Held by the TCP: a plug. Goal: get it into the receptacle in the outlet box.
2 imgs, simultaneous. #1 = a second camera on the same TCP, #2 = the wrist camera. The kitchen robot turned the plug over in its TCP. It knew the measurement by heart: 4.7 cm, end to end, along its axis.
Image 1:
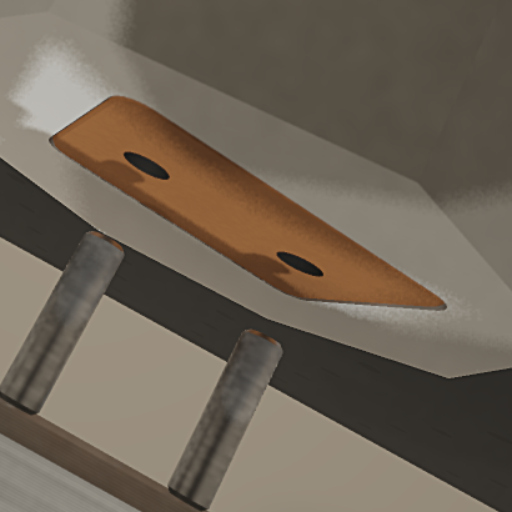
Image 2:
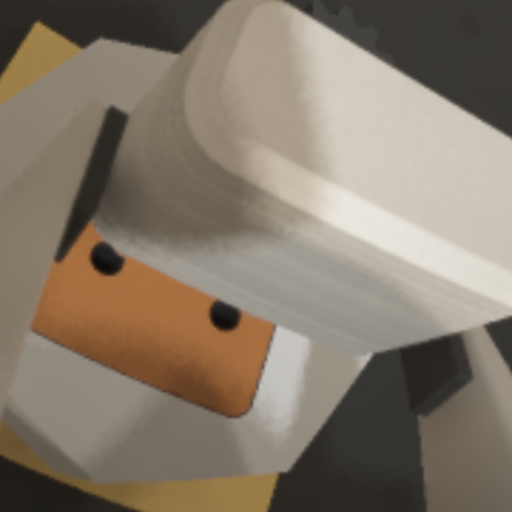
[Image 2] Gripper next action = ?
It's lined up and straight, so push it straight in.
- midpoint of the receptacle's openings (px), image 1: (224, 216)
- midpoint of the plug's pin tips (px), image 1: (187, 289)
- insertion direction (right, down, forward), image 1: [0.49, -0.84, 0.23]
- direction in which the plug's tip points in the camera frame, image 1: [0.48, -0.84, 0.23]
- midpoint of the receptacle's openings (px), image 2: (167, 288)
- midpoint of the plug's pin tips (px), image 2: (189, 274)
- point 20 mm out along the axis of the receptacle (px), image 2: (229, 257)
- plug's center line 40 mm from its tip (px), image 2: (370, 178)
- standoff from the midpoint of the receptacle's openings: 8.3 mm
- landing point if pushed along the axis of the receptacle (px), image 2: (166, 285)
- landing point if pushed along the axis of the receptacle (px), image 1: (224, 217)

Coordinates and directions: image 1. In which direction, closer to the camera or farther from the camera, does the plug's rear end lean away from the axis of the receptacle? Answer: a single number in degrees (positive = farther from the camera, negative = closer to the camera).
-0.2

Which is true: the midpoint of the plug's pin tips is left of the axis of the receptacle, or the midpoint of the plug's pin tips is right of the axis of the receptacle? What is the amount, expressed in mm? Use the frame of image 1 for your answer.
right, 0.1 mm
